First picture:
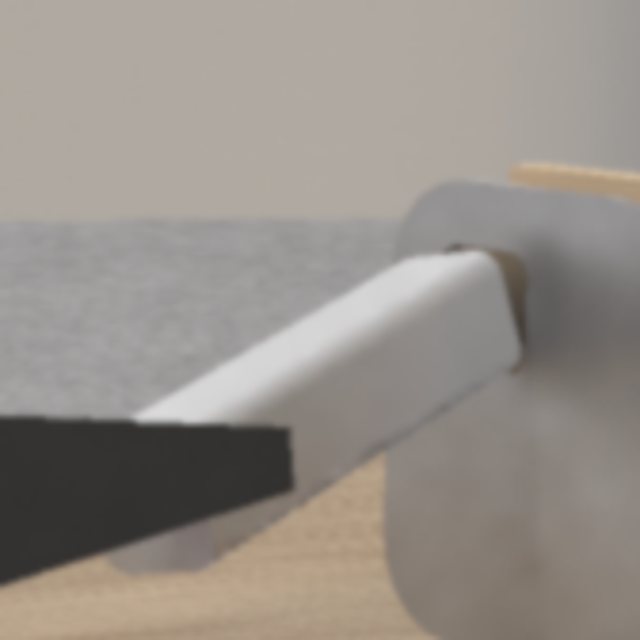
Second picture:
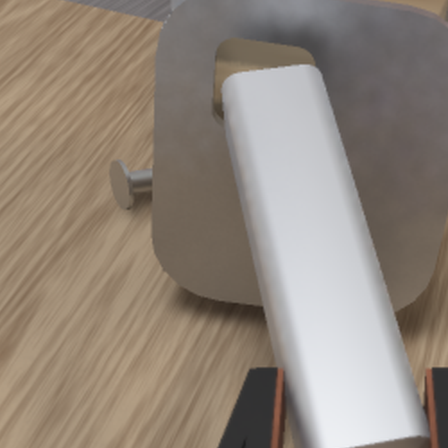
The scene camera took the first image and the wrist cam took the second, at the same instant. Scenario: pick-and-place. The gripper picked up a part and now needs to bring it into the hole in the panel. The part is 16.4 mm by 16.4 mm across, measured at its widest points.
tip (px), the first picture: (458, 314)
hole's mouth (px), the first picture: (482, 310)
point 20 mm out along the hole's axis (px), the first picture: (368, 319)
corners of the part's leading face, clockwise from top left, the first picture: (391, 260), (494, 249), (525, 368), (422, 378)
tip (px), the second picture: (273, 108)
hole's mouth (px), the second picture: (263, 89)
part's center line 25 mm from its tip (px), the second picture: (302, 219)
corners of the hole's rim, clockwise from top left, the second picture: (216, 35), (318, 49), (306, 140), (210, 127)
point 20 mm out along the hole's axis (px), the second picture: (253, 146)
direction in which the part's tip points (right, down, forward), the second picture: [-0.22, -0.82, 0.53]
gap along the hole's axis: 0.0064 m
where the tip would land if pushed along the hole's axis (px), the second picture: (275, 90)
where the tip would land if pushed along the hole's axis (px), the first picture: (493, 311)
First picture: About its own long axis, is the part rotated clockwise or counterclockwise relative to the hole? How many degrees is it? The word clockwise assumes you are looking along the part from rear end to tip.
9° counterclockwise
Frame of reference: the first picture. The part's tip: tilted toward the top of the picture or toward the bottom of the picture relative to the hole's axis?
up
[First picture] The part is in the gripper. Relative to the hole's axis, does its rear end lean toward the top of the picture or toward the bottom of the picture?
down
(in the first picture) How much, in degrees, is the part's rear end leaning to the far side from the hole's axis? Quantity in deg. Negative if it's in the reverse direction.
-13
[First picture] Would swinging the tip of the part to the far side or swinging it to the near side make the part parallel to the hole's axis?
near side
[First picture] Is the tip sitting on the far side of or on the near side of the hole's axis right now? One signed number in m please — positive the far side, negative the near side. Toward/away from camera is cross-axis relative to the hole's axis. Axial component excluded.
-0.0021
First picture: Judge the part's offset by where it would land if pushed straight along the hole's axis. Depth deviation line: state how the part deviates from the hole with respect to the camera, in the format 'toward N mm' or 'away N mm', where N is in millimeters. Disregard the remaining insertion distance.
toward 2.1 mm
